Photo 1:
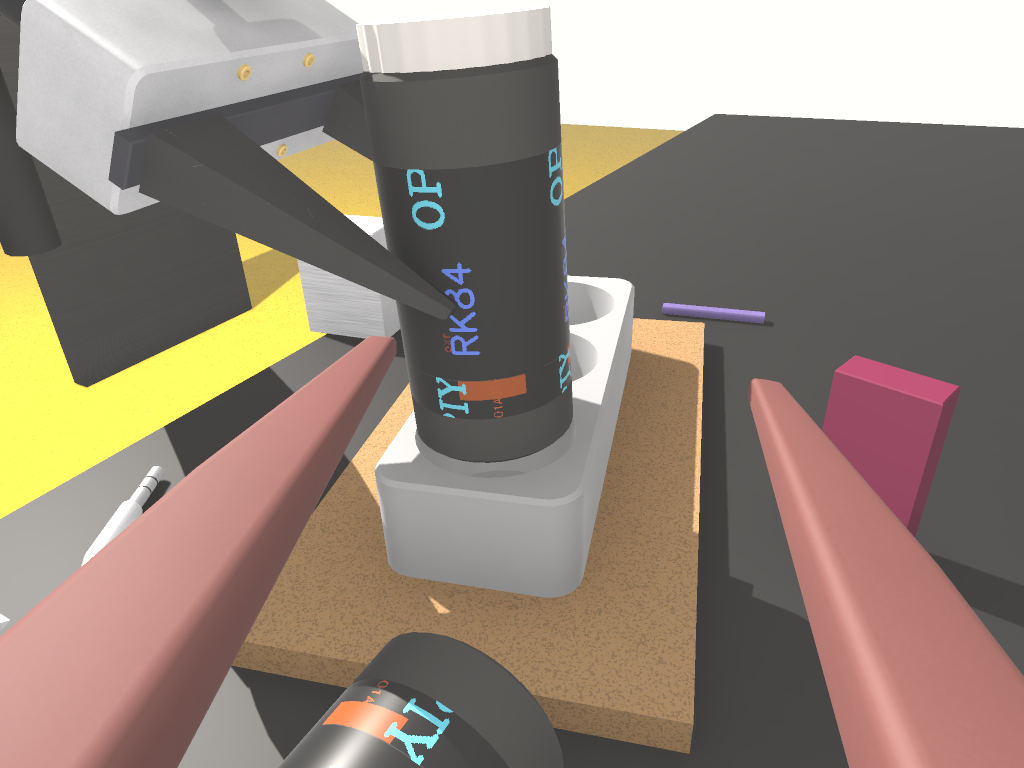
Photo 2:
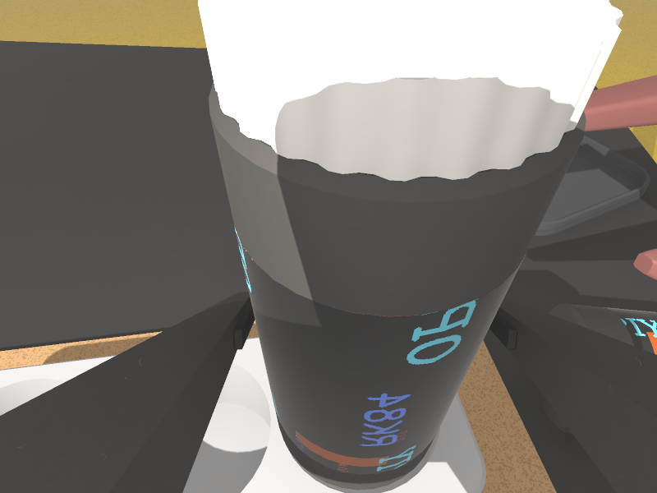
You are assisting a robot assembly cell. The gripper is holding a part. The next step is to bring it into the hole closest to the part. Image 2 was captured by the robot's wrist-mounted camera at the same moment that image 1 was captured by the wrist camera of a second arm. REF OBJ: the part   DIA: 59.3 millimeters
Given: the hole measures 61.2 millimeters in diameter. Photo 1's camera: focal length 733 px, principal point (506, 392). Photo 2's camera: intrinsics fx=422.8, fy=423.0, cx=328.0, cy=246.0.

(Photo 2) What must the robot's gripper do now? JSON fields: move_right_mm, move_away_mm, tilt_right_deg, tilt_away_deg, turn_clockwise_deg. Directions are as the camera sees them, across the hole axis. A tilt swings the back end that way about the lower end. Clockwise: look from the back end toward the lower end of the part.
{"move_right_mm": 1.2, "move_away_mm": 0.7, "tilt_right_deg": -1, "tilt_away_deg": 3, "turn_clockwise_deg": 0}
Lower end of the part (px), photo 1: (495, 421)
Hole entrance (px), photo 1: (495, 430)
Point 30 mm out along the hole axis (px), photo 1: (491, 359)
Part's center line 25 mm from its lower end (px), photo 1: (489, 362)
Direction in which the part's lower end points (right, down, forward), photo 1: [0.08, 0.87, 0.48]
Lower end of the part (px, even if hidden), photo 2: (356, 403)
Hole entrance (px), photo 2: (358, 405)
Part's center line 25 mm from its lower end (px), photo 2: (359, 371)
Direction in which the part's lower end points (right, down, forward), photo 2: [0.00, 0.69, 0.72]
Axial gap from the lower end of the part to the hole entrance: 3.1 mm
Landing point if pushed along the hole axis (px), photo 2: (355, 407)
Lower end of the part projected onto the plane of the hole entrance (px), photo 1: (495, 428)
